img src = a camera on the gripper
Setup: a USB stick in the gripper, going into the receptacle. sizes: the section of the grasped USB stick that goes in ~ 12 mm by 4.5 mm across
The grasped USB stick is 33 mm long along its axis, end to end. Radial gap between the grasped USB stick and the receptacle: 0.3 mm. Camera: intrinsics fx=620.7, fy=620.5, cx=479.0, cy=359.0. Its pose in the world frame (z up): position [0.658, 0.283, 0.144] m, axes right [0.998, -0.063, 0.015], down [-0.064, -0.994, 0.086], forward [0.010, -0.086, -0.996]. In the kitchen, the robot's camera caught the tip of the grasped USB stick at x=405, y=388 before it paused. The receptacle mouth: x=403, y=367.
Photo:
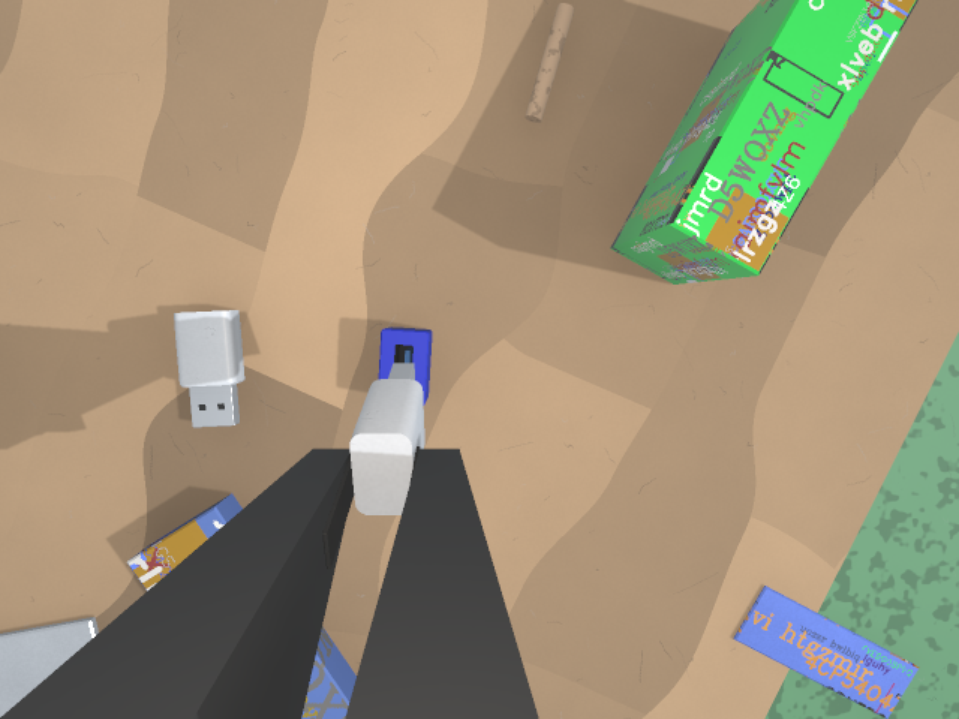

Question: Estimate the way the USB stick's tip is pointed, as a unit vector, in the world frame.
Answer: [0.03, 0.31, -0.95]
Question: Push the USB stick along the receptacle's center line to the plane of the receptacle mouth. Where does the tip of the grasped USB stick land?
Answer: x=419, y=370
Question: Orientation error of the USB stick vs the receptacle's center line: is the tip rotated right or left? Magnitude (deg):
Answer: 1 deg right
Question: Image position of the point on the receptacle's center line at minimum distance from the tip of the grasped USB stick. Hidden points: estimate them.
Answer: x=384, y=385
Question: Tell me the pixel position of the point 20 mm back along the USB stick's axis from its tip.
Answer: x=392, y=436
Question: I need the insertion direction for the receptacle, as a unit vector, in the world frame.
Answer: [0.00, 0.00, -1.00]
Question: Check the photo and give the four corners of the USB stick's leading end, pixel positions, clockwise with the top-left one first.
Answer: x=392, y=362, x=414, y=362, x=416, y=413, x=395, y=413
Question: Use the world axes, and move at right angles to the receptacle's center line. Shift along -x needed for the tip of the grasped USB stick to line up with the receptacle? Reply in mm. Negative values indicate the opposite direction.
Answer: 4.3
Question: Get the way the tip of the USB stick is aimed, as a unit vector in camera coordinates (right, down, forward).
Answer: [0.00, -0.39, 0.92]
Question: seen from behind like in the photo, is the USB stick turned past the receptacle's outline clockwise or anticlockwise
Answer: anticlockwise
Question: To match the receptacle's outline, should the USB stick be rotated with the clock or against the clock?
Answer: with
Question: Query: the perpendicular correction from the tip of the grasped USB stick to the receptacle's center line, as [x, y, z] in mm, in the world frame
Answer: [-4.3, 0.9, 0.0]
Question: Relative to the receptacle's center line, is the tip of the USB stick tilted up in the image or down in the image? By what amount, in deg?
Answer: 18 deg up
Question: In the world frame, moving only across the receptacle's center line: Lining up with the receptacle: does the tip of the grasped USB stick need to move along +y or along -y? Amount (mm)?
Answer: 0.9 mm +y
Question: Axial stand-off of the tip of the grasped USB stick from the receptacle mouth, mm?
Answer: Unclear from nearly end-on: about 29 to 47 mm. A look from the side would help.
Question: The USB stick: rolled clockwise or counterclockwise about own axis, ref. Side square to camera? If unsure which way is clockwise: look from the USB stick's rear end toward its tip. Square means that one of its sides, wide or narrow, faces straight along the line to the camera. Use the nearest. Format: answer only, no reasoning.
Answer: Counterclockwise
